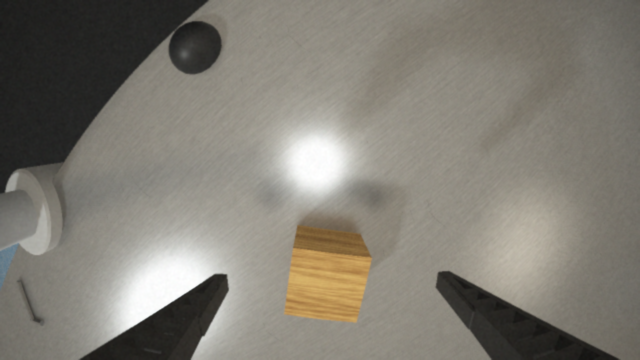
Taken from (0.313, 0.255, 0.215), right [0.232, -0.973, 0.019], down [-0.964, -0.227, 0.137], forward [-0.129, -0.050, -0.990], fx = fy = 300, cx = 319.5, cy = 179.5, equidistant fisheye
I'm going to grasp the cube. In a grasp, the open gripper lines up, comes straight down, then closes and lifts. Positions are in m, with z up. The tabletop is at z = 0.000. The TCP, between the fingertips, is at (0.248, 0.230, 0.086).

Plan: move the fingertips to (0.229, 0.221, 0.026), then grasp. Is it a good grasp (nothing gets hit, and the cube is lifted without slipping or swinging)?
Yes

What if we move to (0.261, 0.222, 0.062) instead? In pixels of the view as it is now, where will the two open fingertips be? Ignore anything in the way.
(256, 246) and (440, 243)

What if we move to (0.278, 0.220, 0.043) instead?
(271, 211) and (439, 210)

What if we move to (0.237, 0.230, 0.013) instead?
(252, 250) and (394, 250)
